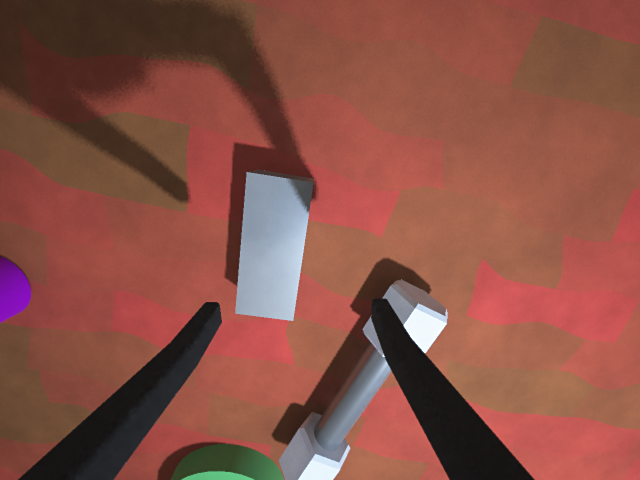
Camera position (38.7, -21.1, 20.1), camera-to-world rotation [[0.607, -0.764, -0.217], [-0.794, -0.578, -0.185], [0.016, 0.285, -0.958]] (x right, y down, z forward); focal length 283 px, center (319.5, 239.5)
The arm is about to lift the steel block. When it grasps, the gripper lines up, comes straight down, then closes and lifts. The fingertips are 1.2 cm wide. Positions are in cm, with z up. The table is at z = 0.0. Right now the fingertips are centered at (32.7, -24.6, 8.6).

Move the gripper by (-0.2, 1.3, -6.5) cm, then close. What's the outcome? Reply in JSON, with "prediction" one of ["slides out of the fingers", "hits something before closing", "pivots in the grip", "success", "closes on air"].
{"prediction": "success"}

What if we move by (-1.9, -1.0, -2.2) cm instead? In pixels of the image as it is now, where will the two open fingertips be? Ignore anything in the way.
(231, 325) and (355, 322)

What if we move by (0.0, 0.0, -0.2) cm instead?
(222, 311) and (370, 308)
